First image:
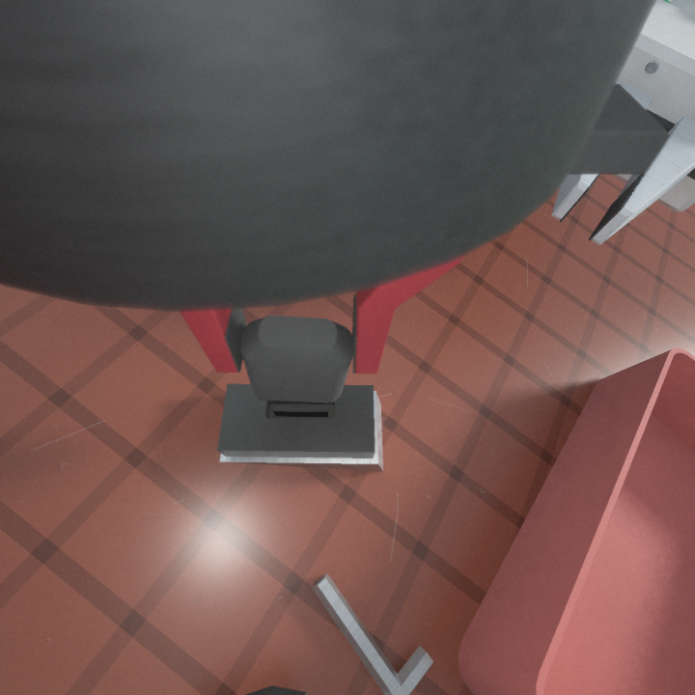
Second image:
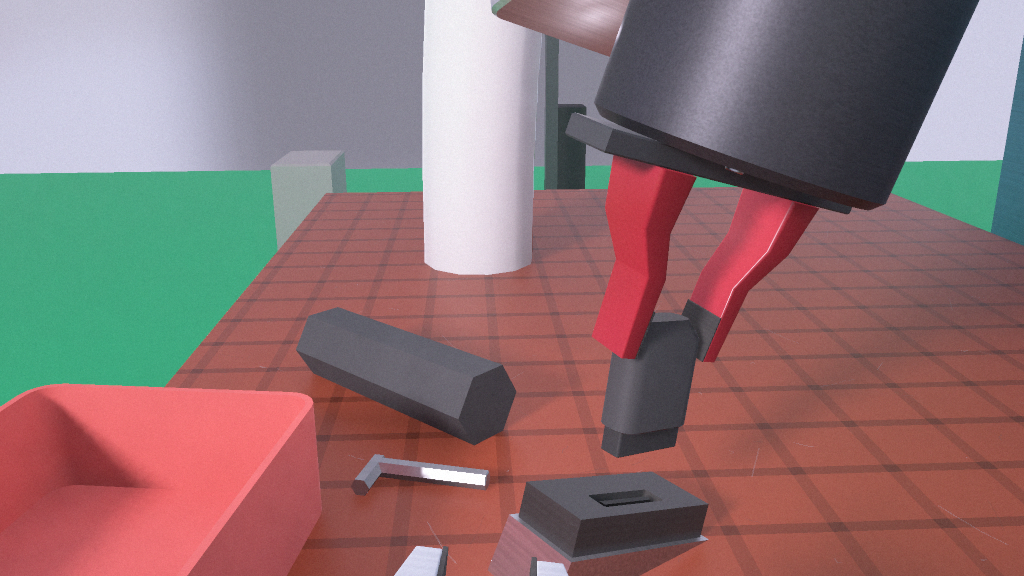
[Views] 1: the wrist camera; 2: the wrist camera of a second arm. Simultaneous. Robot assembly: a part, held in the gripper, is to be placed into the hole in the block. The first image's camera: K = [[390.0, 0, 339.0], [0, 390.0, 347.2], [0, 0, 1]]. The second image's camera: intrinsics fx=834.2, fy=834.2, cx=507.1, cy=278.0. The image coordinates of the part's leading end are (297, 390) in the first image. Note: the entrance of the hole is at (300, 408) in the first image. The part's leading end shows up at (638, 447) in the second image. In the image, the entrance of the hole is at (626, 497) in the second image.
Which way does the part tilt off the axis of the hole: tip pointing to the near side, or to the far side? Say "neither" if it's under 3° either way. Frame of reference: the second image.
far side

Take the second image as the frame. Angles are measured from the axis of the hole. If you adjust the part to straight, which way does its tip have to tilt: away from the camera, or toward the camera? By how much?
Toward the camera, 5 degrees

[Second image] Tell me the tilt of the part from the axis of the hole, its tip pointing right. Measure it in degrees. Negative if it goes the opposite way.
4

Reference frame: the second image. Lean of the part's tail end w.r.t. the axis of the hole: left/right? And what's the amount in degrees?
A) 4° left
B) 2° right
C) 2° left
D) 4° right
A

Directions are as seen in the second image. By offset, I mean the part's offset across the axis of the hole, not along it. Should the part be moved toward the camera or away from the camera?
away from the camera

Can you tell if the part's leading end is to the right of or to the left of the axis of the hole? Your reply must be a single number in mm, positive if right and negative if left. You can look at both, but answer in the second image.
0

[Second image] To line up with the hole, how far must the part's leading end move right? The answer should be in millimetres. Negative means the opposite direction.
0
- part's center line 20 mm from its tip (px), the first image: (297, 367)
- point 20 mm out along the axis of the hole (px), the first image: (294, 389)
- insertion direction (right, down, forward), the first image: [0.01, 0.44, 0.90]
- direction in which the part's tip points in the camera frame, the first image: [-0.10, 0.44, 0.89]
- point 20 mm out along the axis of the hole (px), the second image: (641, 437)
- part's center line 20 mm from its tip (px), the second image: (649, 386)
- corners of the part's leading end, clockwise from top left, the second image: (599, 448), (658, 437), (676, 446), (617, 458)
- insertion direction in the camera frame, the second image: [-0.21, 0.97, 0.13]
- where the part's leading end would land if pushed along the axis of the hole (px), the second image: (626, 499)
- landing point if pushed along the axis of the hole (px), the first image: (302, 406)

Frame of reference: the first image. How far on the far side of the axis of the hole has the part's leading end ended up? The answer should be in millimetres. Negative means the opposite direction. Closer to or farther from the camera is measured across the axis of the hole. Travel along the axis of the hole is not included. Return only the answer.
0
